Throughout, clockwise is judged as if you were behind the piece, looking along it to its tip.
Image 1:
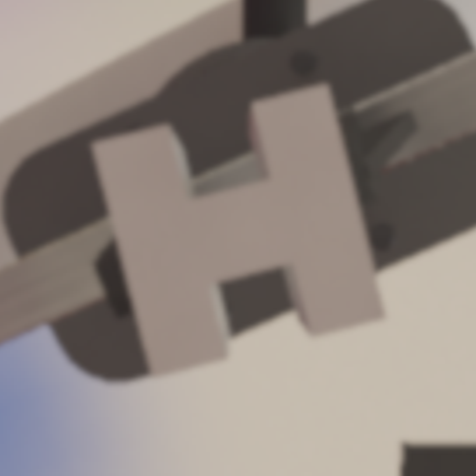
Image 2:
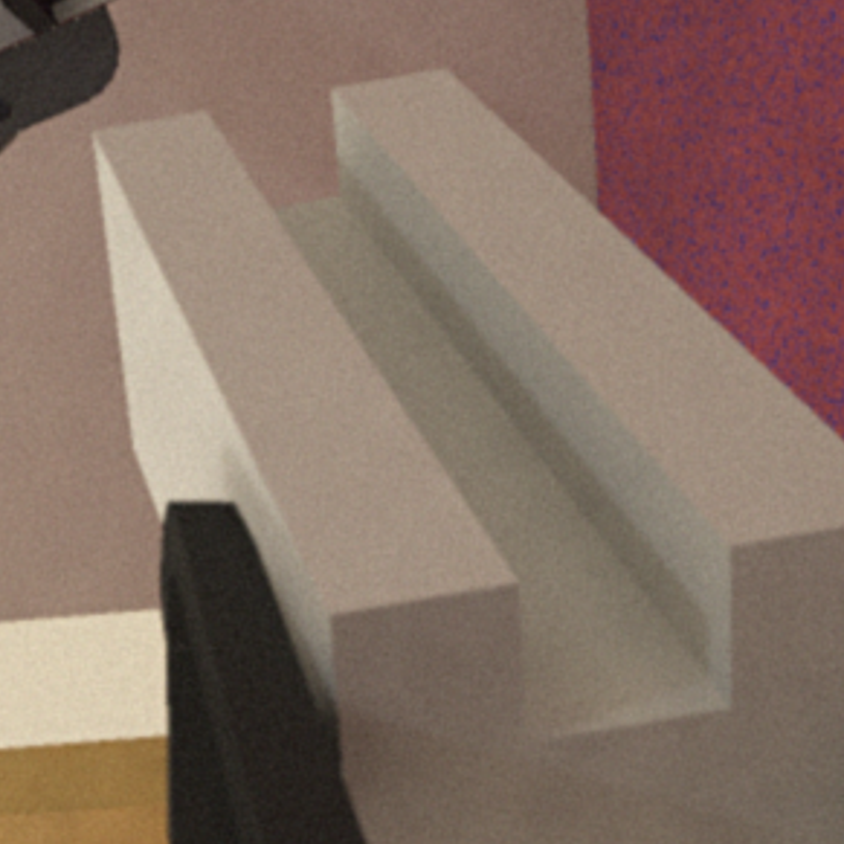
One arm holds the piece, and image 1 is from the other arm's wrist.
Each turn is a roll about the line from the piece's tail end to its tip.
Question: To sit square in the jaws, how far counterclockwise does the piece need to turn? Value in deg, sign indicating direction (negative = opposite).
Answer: -10
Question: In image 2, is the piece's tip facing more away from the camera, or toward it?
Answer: away
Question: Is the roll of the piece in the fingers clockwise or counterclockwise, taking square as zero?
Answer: counterclockwise
